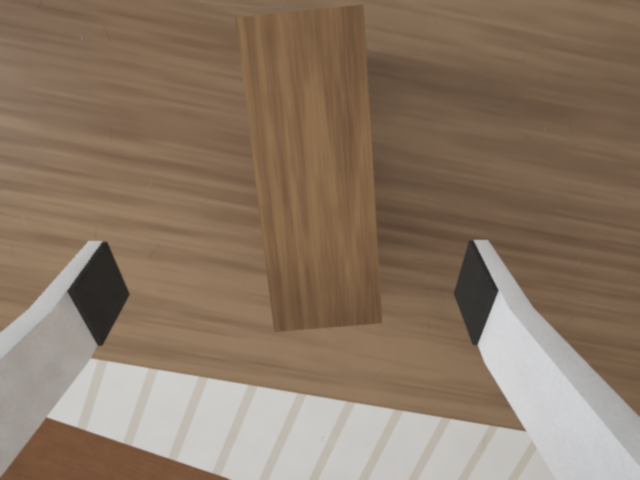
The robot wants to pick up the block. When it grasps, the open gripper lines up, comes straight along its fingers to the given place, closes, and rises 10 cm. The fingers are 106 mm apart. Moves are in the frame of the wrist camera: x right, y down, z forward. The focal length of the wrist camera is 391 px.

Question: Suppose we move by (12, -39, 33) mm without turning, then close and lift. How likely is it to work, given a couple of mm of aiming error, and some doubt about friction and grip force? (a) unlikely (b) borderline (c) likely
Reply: c
